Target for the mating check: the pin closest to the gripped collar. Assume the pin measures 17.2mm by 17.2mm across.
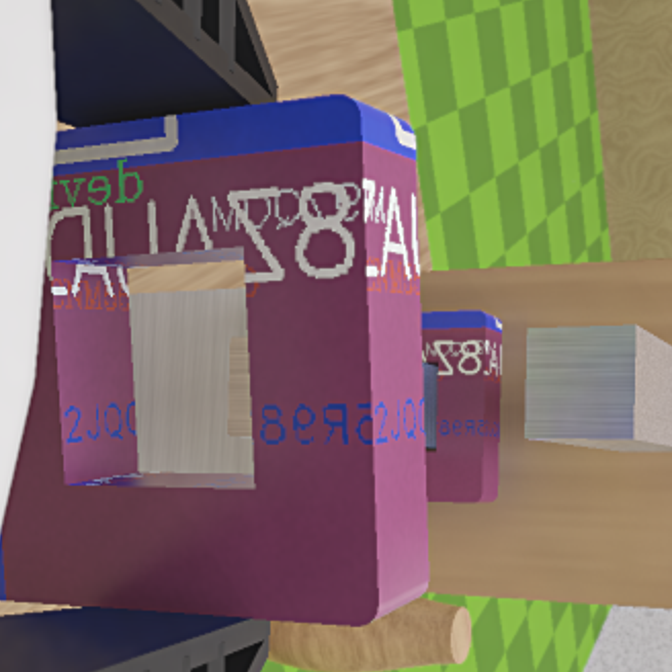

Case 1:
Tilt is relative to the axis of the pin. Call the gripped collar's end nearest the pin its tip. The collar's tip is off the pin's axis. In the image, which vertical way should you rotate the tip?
Down
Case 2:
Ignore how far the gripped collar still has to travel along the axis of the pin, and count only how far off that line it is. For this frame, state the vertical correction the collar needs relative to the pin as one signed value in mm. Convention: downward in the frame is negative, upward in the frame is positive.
+8.1 mm
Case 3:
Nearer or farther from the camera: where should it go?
nearer
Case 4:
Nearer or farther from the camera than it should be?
farther
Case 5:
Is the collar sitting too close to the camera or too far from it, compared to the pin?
Too far
